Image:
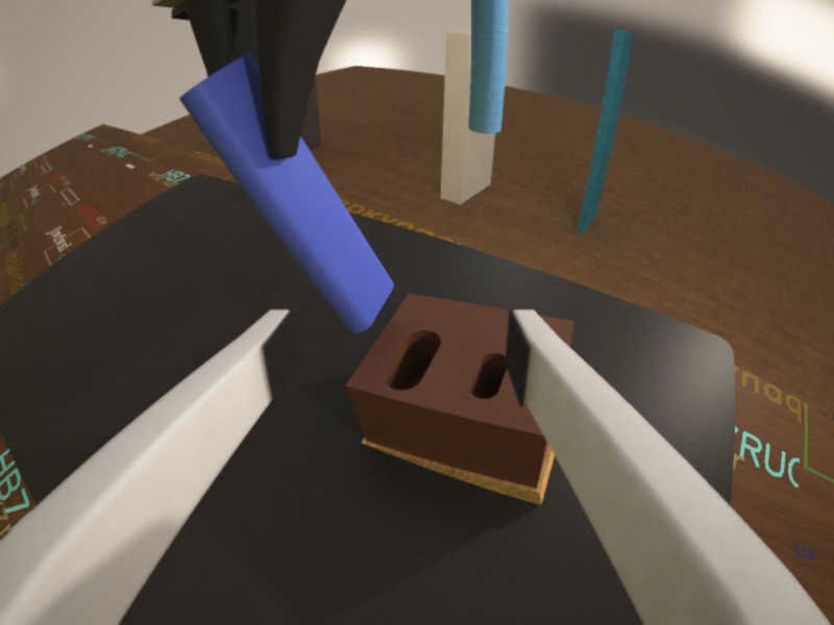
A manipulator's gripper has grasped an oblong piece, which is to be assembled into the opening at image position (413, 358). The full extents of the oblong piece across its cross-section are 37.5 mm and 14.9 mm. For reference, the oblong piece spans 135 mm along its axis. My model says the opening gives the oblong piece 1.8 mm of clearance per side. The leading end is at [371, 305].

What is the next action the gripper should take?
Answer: Swing the oblong piece's tail end 18° to the right, pivoting on its leading end. Roll it 3° anticlockwise, as seen from its tail end. Shift the oblong piece 14.8 mm to the right and 31.3 mm nearer to the camera. Then push it straight in.
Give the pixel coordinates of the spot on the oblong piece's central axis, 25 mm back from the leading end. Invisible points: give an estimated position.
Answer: [347, 270]
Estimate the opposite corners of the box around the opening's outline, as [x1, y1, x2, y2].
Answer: [384, 330, 440, 390]
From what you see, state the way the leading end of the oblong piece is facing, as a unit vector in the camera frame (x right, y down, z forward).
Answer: [0.41, 0.67, 0.62]
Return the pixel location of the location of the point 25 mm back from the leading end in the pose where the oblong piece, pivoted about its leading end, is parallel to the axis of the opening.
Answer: [362, 265]
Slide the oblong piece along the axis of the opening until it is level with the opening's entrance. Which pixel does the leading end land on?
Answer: [376, 324]
